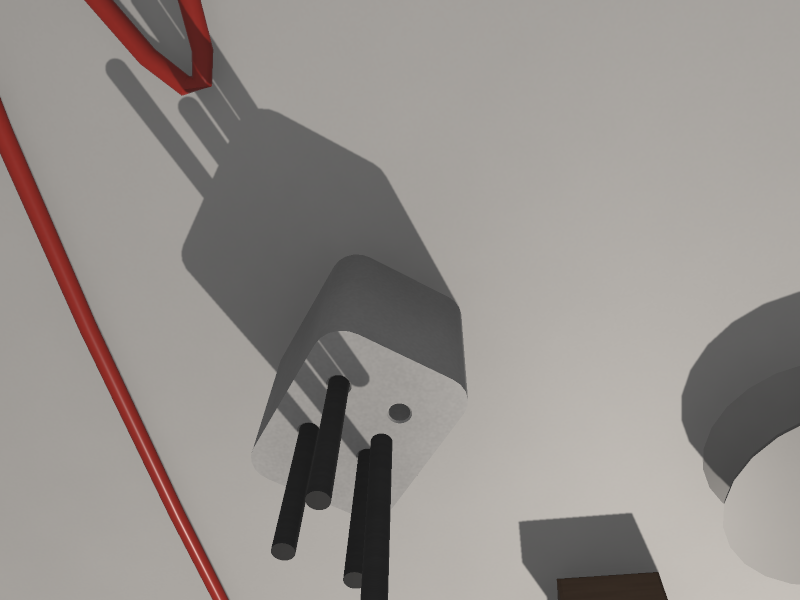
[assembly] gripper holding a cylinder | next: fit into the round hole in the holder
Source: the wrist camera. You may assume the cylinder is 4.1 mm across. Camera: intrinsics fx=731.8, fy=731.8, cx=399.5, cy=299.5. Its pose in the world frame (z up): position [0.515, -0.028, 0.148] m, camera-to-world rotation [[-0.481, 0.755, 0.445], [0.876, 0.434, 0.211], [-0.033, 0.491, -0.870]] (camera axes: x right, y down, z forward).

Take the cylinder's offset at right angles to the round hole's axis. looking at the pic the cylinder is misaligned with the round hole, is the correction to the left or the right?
to the right

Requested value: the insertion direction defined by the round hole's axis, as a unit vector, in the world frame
[0.00, 0.00, -1.00]

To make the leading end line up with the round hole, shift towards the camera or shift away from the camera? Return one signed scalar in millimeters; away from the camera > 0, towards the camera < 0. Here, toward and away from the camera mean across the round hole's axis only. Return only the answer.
-0.2

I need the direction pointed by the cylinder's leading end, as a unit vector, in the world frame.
[-0.03, -0.04, -1.00]

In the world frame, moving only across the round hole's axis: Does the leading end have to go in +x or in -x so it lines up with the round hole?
-x

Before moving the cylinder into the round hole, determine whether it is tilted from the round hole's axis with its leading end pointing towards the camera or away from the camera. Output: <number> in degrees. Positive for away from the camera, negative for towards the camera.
-2

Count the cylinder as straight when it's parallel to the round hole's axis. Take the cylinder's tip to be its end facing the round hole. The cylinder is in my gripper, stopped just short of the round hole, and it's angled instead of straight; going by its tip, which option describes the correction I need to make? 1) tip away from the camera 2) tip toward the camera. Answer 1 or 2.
1

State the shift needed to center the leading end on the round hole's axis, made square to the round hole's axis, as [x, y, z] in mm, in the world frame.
[-1.5, 2.7, 0.0]

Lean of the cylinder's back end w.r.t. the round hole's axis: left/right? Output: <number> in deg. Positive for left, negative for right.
-1
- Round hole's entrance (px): (399, 413)
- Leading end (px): (381, 441)
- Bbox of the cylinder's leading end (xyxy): [370, 433, 392, 449]
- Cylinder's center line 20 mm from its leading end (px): (377, 525)
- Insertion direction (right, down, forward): [0.03, -0.49, 0.87]
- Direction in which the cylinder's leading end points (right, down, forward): [0.01, -0.53, 0.85]
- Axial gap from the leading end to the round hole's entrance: 8.6 mm
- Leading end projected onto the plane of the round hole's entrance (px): (383, 413)
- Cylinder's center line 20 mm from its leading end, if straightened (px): (374, 521)
